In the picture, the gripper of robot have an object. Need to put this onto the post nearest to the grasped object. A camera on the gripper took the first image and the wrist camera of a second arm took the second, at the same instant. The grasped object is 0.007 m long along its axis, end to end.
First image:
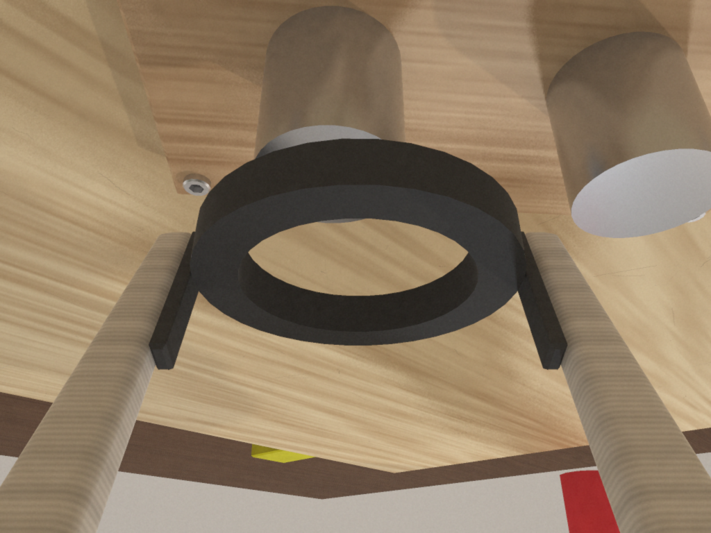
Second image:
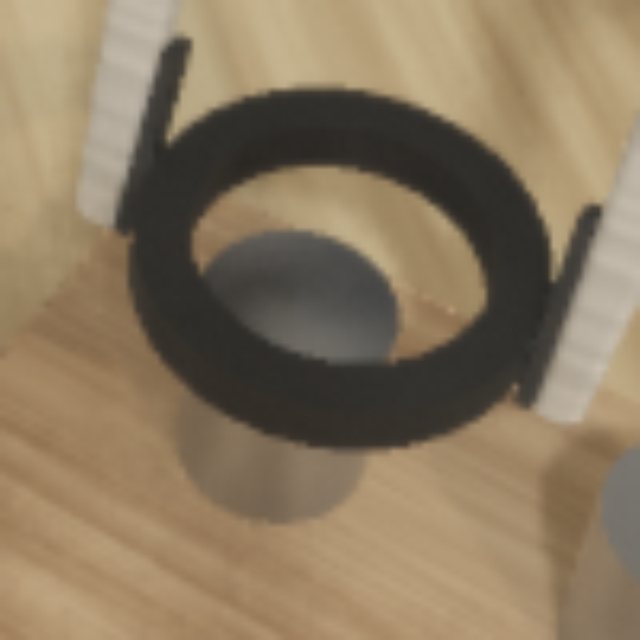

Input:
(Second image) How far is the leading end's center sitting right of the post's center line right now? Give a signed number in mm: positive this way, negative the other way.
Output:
3.4
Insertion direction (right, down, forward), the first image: [0.00, -0.87, 0.49]
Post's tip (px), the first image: (330, 180)
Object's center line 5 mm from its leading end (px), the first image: (358, 275)

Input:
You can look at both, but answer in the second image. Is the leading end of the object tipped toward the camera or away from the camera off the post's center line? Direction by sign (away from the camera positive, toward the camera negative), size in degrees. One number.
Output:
0
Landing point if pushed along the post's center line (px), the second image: (323, 337)

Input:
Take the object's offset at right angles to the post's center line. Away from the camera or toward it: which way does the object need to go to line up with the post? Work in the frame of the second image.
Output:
away

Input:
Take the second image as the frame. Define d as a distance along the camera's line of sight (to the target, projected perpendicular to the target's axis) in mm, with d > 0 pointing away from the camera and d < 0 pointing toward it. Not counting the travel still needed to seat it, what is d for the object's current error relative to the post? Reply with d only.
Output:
-3.4
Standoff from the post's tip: 9.8 mm
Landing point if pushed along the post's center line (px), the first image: (358, 190)
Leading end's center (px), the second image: (335, 279)
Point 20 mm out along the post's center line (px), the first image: (326, 302)
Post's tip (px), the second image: (298, 307)
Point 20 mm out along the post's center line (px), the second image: (322, 185)
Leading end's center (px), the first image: (358, 245)
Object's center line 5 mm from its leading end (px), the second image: (342, 248)
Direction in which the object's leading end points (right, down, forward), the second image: [-0.11, 0.76, 0.65]

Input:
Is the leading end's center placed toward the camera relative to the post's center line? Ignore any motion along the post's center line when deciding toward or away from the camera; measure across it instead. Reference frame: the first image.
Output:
No

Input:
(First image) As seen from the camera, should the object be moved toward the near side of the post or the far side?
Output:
near
